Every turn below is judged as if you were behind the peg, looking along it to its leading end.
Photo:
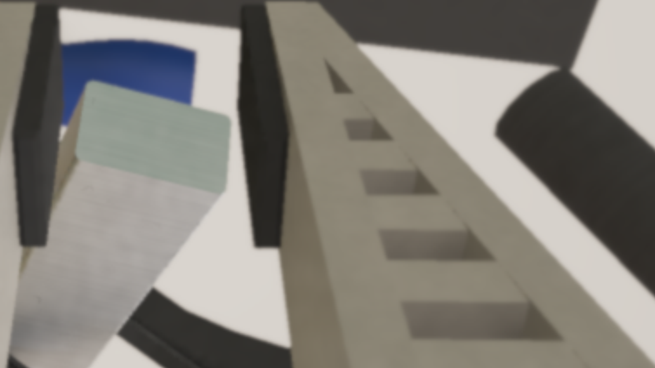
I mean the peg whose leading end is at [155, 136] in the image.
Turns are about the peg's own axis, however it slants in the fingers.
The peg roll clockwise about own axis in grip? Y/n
Yes
